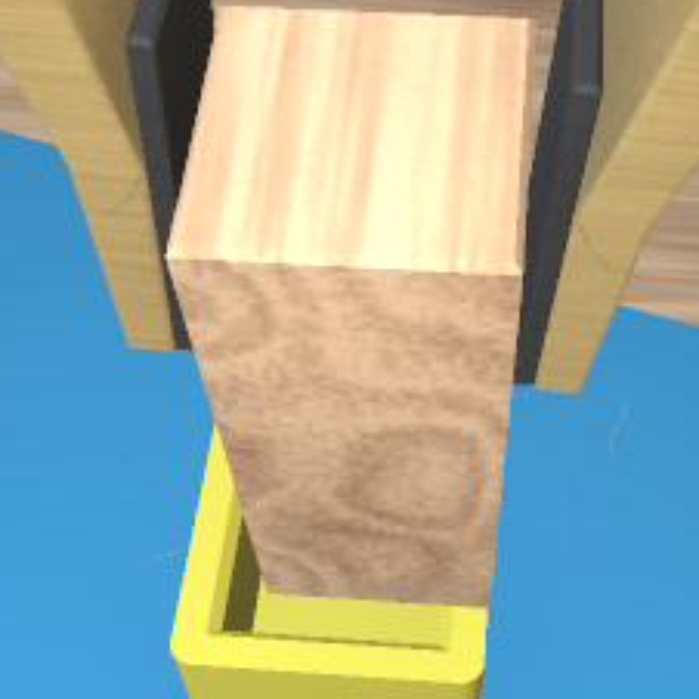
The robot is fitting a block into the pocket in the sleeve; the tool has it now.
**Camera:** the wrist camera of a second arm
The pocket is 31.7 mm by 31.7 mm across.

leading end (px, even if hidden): (388, 505)
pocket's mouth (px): (341, 538)
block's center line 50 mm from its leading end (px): (371, 279)
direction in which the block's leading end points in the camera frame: [0.02, 0.43, 0.90]
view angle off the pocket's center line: 32°
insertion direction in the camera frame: [0.01, 0.50, 0.86]
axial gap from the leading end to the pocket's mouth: 9 mm
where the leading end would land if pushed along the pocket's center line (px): (389, 539)
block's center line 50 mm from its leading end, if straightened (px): (376, 248)

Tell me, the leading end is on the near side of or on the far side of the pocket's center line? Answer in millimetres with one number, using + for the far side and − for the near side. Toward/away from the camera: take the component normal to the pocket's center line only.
-1

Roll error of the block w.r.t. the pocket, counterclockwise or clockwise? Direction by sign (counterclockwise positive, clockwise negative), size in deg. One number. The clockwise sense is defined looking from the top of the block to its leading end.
0

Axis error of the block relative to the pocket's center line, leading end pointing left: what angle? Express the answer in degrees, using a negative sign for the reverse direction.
-1

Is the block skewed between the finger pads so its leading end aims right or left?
right

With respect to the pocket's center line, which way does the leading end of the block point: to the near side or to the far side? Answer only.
far side

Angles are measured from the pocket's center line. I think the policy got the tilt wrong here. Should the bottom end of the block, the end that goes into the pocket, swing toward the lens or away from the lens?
toward
